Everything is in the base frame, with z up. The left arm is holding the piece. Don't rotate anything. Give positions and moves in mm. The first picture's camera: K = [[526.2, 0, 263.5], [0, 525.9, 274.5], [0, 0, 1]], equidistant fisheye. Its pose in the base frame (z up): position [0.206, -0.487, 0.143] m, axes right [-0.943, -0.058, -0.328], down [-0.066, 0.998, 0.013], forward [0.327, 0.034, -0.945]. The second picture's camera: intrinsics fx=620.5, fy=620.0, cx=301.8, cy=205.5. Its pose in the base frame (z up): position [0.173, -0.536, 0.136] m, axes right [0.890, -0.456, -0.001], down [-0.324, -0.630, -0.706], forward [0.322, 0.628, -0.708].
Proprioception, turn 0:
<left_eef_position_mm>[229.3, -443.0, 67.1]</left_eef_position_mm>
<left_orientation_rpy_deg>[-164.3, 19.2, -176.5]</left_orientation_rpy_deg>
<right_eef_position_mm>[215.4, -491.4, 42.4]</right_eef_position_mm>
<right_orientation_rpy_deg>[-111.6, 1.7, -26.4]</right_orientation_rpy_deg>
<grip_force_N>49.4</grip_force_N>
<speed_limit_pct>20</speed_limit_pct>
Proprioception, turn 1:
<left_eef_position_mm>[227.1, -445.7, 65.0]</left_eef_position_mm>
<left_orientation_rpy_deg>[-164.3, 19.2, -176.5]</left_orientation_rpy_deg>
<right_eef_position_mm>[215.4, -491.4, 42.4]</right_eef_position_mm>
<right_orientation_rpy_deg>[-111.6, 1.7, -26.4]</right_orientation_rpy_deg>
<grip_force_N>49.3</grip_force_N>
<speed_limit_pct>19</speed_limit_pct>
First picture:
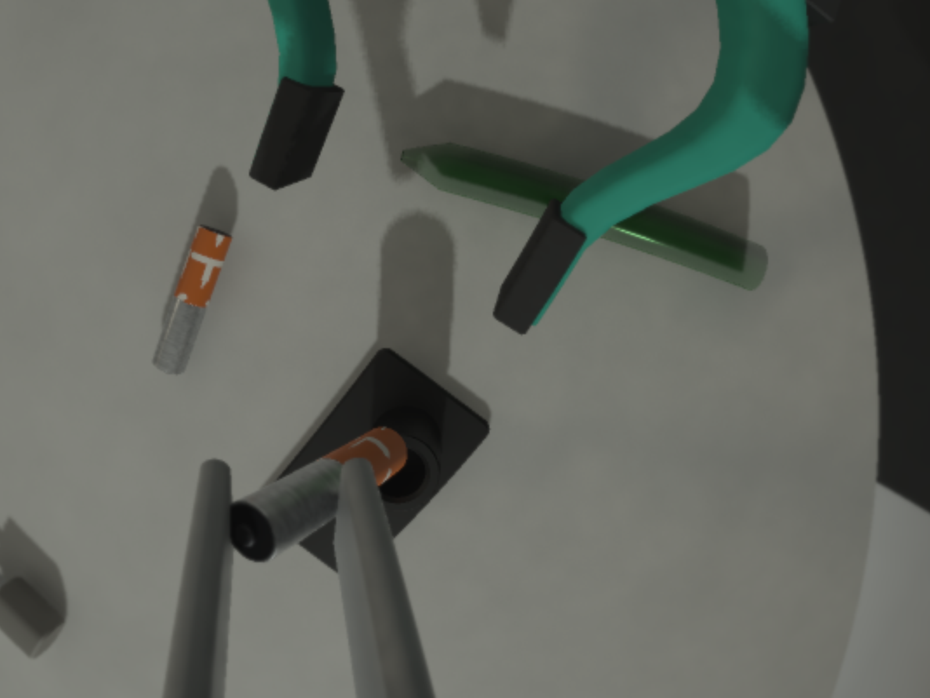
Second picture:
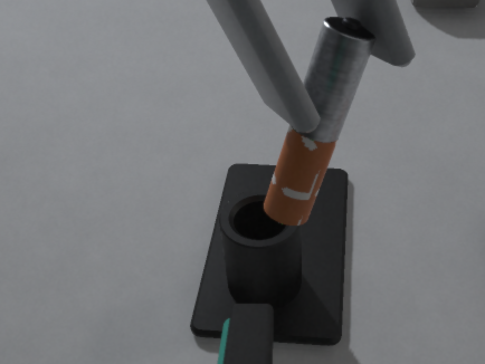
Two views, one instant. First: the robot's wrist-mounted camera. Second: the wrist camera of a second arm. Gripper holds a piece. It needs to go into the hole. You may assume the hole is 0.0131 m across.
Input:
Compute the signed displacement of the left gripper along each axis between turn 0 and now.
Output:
[-2.2, -2.7, -2.1]

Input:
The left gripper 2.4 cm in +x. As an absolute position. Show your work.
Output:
Now at [227.1, -445.7, 65.0]
Move by [24.0, 0.0, 0.0]
x: 227.1 + 24.0 = 251.1
y: -445.7 + 0.0 = -445.7
z: 65.0 + 0.0 = 65.0
=> [251.1, -445.7, 65.0]

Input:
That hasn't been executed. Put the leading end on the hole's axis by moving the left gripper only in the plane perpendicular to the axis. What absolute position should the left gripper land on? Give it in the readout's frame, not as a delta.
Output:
[224.3, -437.3, 65.0]

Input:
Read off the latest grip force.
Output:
49.3 N
